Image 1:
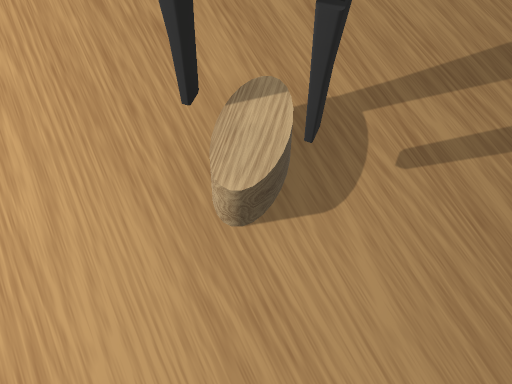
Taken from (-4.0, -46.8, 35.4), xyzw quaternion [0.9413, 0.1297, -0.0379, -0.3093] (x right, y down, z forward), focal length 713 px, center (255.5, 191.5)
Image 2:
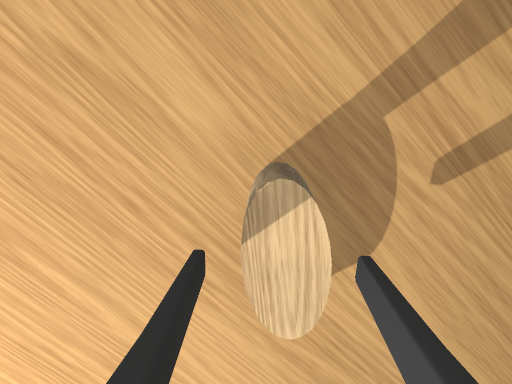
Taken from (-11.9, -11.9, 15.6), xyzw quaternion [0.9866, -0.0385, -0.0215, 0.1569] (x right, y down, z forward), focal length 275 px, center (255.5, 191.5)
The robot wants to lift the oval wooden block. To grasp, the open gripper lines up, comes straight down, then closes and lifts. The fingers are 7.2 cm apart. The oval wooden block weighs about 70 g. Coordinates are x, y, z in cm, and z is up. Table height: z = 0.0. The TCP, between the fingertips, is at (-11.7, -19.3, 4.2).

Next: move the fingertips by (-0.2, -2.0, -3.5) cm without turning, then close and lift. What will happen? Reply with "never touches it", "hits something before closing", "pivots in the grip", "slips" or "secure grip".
secure grip

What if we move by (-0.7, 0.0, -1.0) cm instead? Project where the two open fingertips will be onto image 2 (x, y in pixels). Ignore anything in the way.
(195, 252) and (336, 257)

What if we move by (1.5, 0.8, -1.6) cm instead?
(238, 230) and (377, 235)
